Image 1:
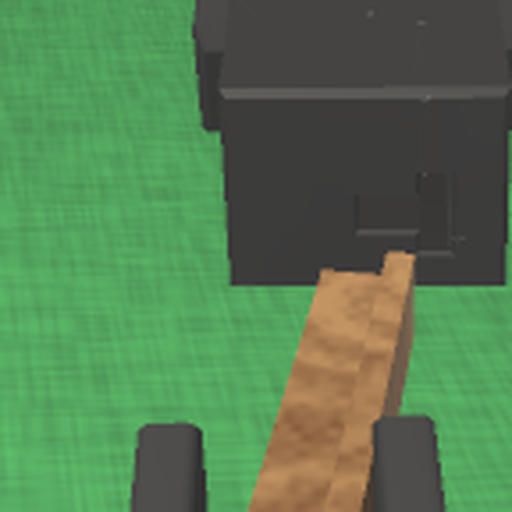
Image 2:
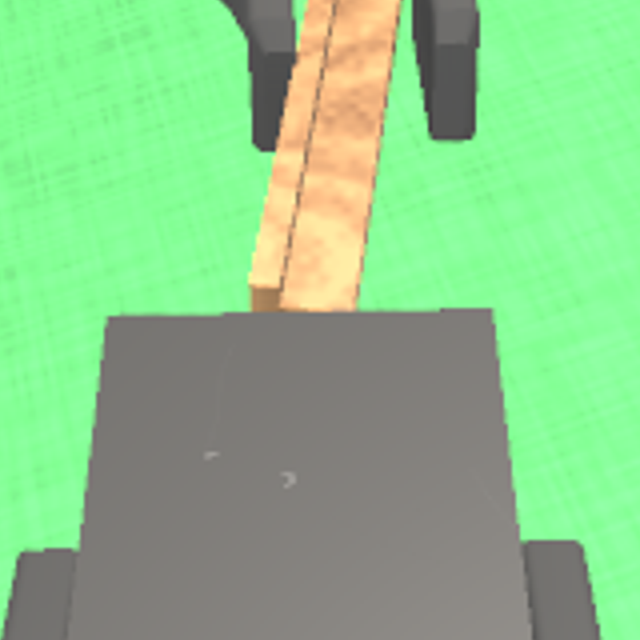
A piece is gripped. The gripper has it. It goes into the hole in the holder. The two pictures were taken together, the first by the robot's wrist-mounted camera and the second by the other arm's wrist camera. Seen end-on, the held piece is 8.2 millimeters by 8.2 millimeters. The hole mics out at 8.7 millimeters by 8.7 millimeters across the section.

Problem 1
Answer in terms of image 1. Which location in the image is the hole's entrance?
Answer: [404, 214]

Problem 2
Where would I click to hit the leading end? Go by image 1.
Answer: [368, 289]

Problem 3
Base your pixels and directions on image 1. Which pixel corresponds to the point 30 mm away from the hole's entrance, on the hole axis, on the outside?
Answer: [414, 449]

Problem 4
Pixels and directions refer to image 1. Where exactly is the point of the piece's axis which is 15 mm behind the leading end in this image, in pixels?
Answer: [341, 395]

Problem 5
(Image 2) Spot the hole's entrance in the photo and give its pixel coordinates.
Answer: [255, 432]

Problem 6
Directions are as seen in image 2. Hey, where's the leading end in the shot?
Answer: [301, 322]

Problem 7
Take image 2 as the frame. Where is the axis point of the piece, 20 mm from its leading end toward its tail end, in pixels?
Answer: [333, 139]

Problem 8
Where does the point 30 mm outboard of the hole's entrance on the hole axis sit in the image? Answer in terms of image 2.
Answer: [262, 160]

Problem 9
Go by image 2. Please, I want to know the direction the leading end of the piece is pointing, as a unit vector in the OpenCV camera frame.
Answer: [-0.13, 0.66, -0.74]

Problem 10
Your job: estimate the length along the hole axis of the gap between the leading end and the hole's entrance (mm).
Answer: 11

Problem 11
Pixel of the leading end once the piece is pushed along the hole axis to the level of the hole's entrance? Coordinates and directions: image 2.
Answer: [301, 431]

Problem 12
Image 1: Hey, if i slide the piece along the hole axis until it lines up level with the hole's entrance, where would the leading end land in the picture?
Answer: [368, 215]

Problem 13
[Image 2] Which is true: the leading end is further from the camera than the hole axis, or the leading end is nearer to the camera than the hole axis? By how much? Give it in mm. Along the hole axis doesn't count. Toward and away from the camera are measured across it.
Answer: 0 mm

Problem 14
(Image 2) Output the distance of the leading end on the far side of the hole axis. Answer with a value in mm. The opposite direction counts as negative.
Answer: 0

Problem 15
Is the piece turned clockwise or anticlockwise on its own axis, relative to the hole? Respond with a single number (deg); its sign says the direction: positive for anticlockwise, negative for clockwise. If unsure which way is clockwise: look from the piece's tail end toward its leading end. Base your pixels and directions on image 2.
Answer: 0

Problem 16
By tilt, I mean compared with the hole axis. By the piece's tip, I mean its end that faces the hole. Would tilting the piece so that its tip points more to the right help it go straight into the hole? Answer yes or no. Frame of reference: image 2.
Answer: yes

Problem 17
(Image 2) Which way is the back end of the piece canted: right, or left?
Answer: It's canted right.

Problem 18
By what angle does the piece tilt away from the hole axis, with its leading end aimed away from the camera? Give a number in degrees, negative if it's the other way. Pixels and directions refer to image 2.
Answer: 6

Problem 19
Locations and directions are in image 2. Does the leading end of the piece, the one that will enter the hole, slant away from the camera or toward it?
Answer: away

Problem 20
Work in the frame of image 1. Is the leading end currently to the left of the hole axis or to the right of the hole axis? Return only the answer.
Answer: left
